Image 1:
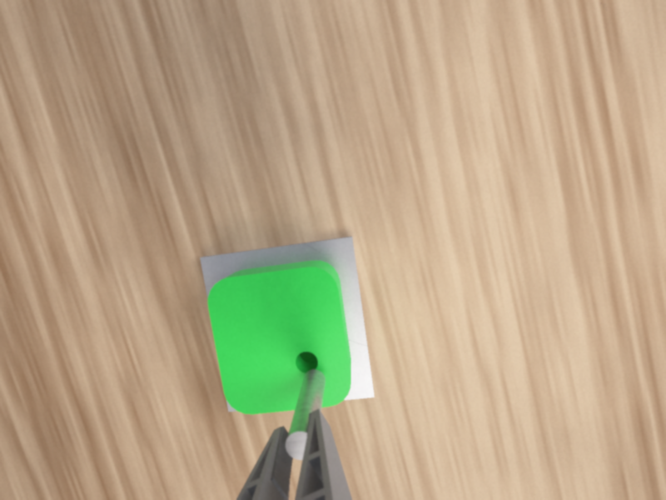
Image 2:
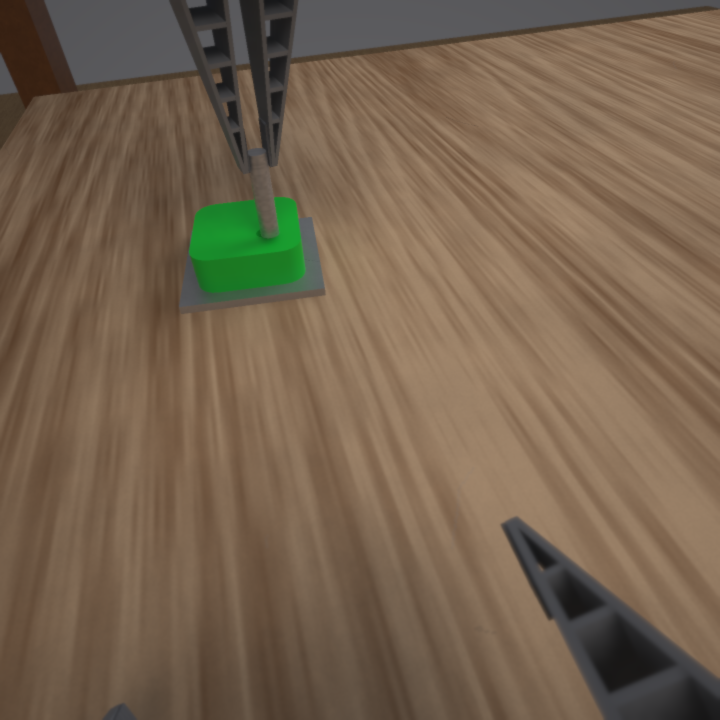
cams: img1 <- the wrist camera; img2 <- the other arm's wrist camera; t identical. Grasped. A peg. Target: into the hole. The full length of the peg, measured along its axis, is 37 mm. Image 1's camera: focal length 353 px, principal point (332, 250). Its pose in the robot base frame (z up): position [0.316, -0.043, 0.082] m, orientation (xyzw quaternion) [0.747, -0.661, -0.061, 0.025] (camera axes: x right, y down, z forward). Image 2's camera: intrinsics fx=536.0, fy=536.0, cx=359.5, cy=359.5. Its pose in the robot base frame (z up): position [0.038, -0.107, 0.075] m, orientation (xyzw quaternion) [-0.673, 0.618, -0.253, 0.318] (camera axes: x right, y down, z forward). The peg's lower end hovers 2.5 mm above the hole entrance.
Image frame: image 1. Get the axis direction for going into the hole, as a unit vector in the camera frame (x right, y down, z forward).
[0.06, -0.12, 0.99]

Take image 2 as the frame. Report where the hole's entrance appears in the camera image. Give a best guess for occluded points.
(265, 232)

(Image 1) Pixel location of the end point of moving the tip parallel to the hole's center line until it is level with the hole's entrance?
(315, 377)

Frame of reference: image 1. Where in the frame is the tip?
(314, 380)

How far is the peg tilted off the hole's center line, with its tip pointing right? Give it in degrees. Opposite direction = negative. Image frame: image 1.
0

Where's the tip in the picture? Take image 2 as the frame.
(270, 233)

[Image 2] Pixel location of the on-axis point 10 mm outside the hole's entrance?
(261, 212)

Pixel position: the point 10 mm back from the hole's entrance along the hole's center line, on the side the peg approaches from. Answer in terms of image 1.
(303, 374)

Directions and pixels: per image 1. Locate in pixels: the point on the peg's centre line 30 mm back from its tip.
(304, 429)

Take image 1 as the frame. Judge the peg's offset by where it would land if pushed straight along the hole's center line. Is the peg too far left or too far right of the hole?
right

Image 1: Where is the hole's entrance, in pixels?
(306, 362)

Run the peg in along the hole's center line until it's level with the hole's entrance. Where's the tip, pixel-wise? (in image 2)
(271, 238)

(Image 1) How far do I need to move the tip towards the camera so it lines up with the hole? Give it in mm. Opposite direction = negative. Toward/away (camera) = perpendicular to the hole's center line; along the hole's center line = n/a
5

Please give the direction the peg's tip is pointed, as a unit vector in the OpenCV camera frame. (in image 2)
[0.04, 0.74, 0.67]
